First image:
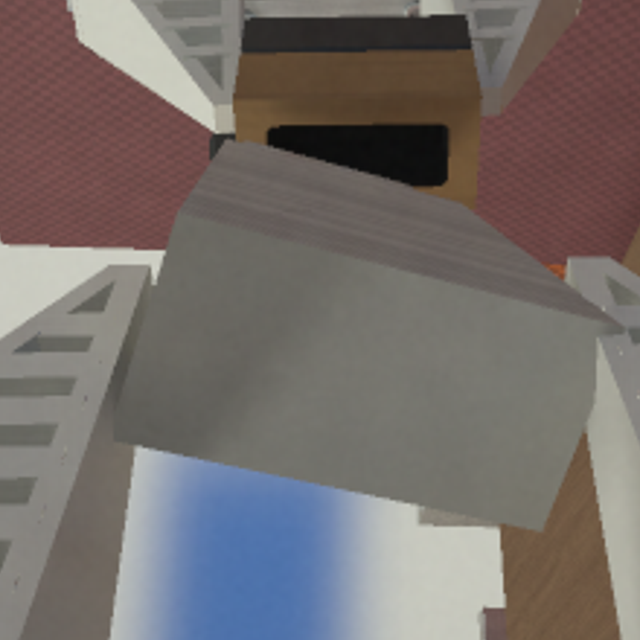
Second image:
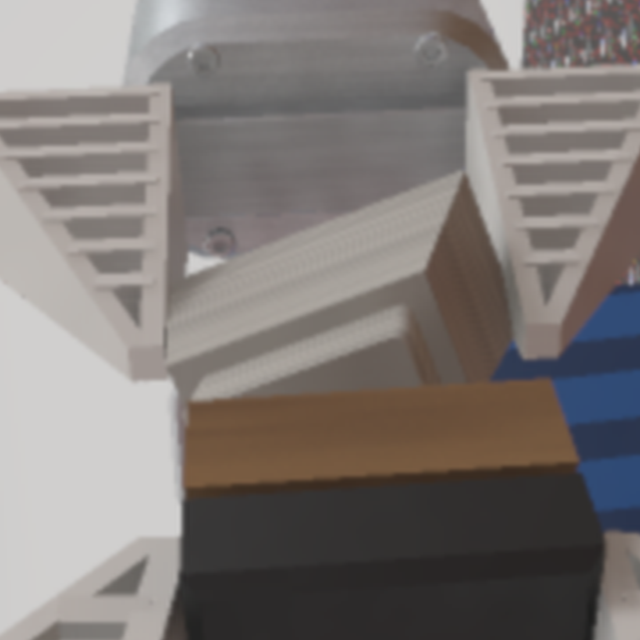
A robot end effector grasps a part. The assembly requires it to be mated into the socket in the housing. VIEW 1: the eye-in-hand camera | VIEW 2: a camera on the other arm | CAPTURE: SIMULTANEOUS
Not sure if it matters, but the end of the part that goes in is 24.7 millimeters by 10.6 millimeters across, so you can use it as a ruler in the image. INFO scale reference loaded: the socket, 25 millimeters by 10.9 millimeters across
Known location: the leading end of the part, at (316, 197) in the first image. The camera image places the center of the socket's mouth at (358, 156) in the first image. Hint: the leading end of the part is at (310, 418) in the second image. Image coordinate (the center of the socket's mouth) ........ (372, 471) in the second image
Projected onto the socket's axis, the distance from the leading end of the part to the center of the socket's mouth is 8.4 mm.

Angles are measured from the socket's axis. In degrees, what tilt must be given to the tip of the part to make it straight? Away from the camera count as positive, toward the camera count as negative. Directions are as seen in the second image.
+18°
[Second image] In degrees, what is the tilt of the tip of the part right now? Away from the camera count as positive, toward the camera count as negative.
-18°
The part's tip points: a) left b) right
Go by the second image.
a
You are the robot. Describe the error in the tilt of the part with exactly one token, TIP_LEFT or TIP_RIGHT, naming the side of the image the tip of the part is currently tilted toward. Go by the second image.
TIP_LEFT
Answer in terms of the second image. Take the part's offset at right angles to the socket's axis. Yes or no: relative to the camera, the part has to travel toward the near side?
No
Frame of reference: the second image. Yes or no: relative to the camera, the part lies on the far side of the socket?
No
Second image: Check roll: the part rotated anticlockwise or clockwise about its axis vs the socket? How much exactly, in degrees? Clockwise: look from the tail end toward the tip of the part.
21 degrees clockwise
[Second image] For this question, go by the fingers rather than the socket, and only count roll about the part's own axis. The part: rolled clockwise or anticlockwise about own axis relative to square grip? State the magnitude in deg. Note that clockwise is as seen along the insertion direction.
19 degrees clockwise
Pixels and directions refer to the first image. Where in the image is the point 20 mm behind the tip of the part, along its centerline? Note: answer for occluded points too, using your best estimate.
(334, 259)
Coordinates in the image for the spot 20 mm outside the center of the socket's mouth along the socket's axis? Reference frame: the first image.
(359, 254)
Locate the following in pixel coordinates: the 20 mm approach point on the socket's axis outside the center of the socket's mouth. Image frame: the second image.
(356, 353)
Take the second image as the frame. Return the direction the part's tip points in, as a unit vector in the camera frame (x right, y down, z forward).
[-0.04, 0.28, -0.96]
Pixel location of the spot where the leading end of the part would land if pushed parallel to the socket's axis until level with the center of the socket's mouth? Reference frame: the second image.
(314, 472)
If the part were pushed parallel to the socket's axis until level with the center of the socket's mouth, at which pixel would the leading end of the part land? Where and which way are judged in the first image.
(318, 159)
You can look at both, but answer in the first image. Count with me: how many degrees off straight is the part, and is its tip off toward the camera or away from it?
18 degrees, away from the camera.
